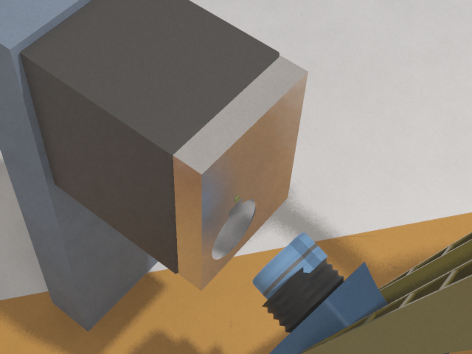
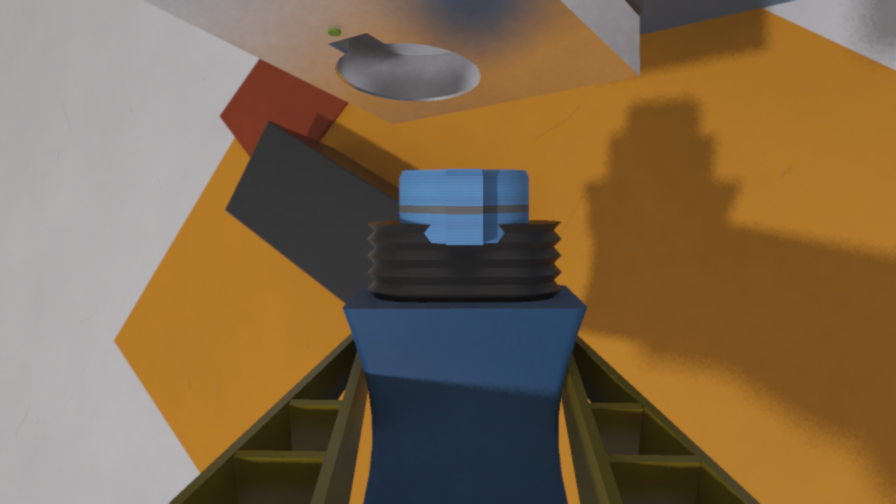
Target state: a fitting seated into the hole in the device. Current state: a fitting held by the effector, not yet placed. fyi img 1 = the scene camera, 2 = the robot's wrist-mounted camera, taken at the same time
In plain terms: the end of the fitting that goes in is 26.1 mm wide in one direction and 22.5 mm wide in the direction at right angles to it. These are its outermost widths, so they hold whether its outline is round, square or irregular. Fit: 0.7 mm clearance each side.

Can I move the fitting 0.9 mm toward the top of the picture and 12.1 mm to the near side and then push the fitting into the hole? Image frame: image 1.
Not yet. Swing the fitting's back end 12 deg toward the top of the picture and 10 deg to the near side, pivoting on its tip. Roll it 33 deg counterclockwise, as seen from its back end. Then make that move, and guide it straight in.
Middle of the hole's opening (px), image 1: (234, 229)
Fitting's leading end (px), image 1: (274, 260)
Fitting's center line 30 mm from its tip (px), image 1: (334, 324)
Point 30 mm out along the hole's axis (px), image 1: (306, 278)
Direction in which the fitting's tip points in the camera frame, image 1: [-0.68, -0.71, 0.18]
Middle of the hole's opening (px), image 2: (408, 74)
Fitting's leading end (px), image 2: (464, 170)
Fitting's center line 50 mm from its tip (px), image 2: (465, 453)
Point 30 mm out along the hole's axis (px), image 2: (398, 248)
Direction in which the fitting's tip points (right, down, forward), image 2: [-0.01, -1.00, -0.06]
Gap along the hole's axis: 14.6 mm
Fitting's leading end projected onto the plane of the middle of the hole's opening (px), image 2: (467, 91)
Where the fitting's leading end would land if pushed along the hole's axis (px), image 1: (241, 237)
